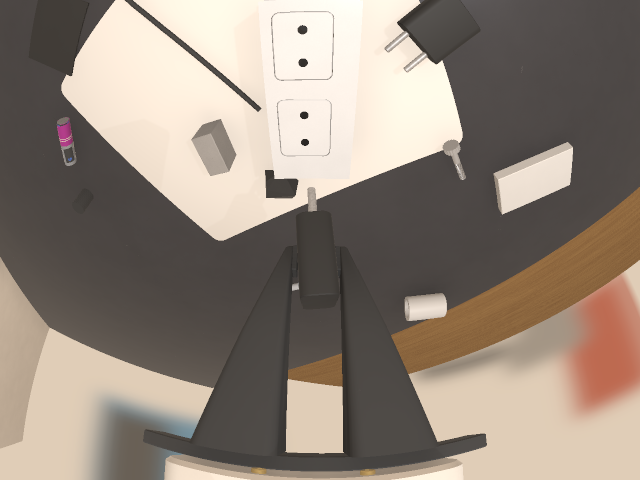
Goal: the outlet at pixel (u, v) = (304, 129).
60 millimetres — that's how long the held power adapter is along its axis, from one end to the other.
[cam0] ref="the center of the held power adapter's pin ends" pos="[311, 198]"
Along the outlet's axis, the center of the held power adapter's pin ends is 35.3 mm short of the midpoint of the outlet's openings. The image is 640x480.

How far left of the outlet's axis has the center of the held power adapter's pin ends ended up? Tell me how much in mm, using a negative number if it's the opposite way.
-7

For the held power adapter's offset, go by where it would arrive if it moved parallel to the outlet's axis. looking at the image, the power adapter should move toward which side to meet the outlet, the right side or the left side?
the left side

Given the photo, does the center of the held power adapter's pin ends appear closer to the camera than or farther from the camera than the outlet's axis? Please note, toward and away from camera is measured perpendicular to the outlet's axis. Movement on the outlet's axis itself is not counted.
farther

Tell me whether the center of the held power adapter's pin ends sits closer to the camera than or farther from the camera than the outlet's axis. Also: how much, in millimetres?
farther, 26 mm

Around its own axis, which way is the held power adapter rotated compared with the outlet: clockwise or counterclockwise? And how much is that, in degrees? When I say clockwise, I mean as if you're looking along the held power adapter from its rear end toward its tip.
0 degrees

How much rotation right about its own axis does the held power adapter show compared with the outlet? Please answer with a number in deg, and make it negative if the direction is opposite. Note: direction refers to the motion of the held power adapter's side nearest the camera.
0

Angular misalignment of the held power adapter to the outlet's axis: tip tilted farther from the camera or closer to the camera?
closer

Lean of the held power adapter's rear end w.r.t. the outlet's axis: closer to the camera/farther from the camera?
farther

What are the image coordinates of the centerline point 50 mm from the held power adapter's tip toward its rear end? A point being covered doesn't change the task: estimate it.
[318, 283]

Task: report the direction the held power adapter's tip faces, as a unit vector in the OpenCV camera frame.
[-0.08, -0.91, 0.40]

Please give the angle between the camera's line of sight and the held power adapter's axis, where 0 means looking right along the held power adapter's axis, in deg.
57 degrees

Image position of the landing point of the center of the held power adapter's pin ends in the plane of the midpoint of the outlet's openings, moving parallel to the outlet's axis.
[312, 163]

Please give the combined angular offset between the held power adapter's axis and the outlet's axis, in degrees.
17 degrees
